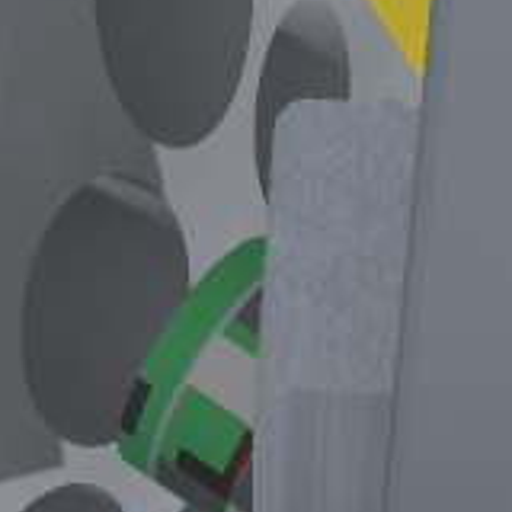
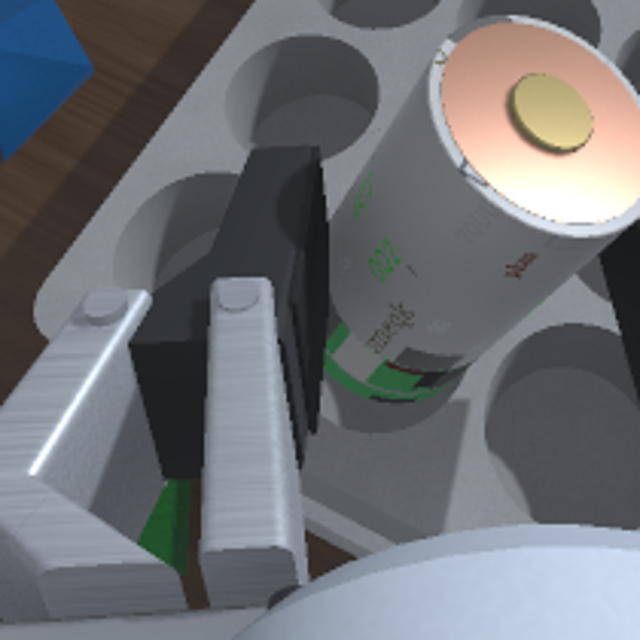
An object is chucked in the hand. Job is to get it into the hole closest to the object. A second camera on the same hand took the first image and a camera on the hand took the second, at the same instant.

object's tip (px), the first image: (199, 351)
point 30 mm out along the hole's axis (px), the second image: (368, 265)
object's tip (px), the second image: (389, 303)
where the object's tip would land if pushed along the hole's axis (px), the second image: (392, 327)
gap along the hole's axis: 11.8 mm
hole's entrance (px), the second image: (380, 331)
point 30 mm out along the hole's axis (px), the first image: (329, 369)
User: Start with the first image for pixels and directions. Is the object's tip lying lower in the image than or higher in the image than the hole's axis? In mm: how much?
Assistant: 1.7 mm lower
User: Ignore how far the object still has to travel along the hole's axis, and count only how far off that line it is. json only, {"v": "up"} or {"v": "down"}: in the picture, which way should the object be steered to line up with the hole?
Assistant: {"v": "up"}
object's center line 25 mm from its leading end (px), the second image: (443, 240)
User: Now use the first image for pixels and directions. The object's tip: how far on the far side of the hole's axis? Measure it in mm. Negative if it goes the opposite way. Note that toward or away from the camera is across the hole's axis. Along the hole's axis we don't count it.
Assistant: +1.5
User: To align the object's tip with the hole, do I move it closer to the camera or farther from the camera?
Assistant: closer
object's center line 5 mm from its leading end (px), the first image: (232, 374)
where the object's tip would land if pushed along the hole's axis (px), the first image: (120, 331)
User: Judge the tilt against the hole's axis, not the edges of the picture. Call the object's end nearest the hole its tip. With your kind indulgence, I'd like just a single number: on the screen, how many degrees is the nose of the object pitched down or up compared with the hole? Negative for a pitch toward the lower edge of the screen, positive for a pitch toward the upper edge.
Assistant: +20°
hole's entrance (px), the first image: (115, 316)
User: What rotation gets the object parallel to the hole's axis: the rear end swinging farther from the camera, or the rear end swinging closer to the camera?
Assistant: closer
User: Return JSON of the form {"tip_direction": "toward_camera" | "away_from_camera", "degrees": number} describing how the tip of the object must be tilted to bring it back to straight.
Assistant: {"tip_direction": "away_from_camera", "degrees": 12}
